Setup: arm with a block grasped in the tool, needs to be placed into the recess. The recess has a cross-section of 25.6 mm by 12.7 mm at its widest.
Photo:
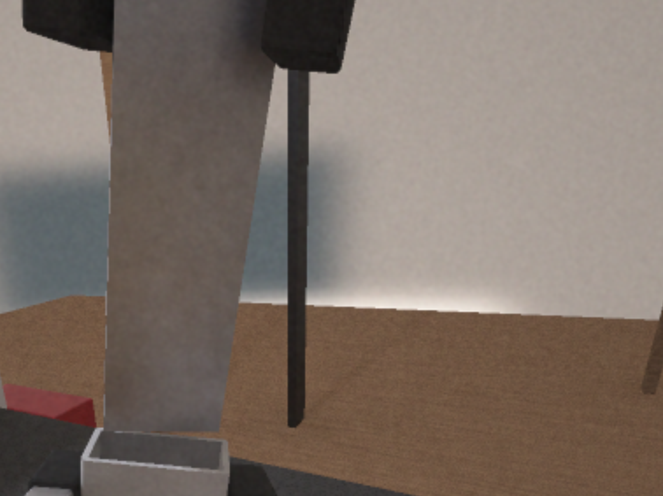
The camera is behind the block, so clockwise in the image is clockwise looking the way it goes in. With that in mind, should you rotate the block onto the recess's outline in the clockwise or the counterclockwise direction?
Rotate it in the clockwise direction.
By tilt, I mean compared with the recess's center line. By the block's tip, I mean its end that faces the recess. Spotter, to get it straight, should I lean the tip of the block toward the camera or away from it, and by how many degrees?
Toward the camera, 7°
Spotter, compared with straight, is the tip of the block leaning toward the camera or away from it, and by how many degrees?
Away from the camera, 7°
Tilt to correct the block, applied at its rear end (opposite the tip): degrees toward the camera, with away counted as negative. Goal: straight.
-7°
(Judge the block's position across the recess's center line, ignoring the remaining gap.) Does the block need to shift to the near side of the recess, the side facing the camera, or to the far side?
near
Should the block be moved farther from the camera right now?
No
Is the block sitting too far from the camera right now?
Yes
